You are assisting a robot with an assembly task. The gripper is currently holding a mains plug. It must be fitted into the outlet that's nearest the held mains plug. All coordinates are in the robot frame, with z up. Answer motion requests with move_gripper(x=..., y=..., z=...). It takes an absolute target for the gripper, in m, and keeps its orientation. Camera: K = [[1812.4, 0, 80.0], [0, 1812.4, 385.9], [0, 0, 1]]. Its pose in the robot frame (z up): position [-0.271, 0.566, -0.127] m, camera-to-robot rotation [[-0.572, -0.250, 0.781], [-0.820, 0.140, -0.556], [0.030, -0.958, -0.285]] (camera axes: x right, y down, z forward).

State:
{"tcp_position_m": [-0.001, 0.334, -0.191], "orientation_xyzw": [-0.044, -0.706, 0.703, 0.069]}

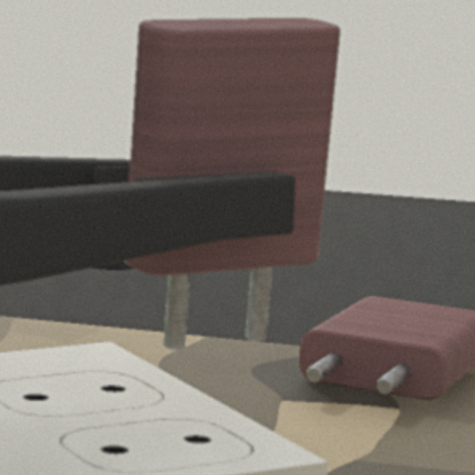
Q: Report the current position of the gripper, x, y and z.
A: [-0.001, 0.334, -0.191]
